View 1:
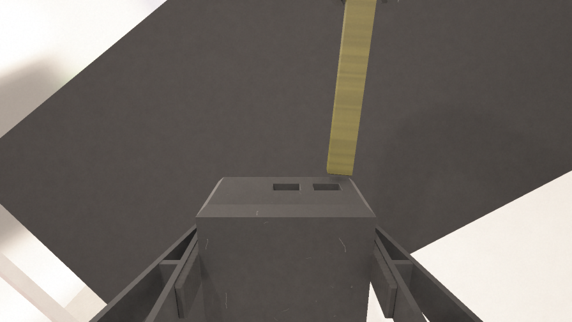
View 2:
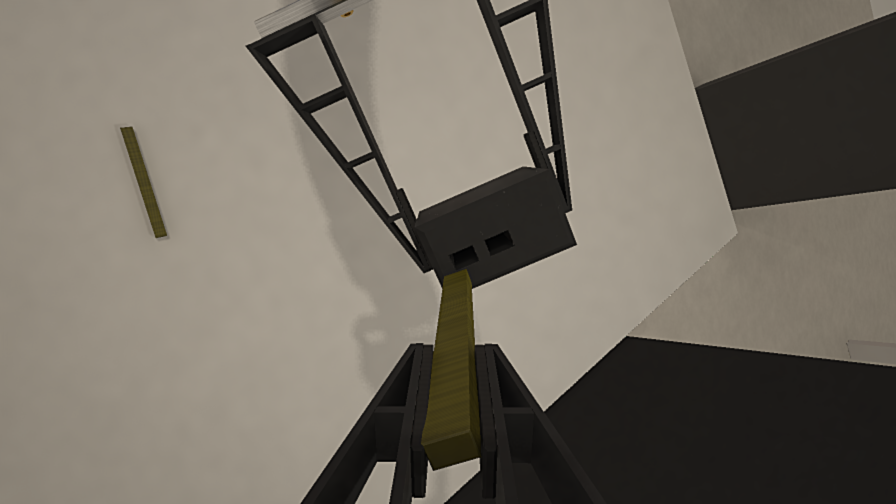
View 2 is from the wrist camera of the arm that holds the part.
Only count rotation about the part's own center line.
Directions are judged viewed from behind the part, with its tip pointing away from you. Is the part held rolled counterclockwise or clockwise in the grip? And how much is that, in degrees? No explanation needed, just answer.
counterclockwise, 20°

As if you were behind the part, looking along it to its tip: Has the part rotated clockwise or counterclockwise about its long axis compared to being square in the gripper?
counterclockwise

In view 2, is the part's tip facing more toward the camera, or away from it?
away

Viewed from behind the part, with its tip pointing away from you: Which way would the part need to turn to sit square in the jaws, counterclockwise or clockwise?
clockwise
